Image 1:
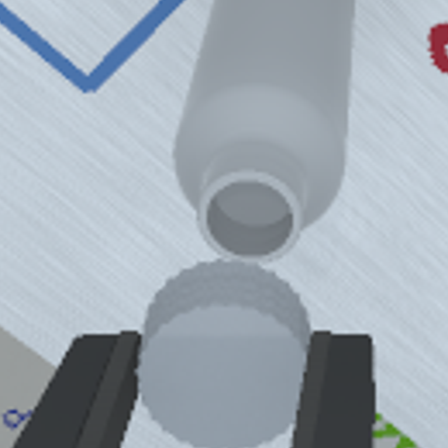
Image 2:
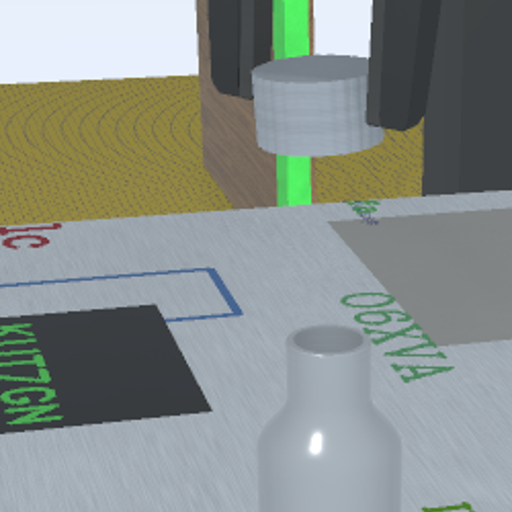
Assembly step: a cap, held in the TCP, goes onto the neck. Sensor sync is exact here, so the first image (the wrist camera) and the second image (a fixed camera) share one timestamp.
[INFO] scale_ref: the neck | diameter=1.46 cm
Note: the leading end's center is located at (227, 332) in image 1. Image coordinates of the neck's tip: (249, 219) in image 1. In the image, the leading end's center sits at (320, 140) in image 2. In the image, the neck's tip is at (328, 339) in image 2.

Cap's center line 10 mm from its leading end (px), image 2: (316, 75)
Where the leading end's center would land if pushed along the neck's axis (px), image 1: (249, 207)
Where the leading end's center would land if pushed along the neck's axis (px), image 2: (322, 342)
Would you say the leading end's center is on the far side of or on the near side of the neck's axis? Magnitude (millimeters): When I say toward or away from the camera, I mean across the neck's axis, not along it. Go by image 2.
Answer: 1.6 mm to the near side
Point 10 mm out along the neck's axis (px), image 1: (244, 253)
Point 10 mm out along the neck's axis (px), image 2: (328, 282)
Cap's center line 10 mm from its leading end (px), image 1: (225, 375)
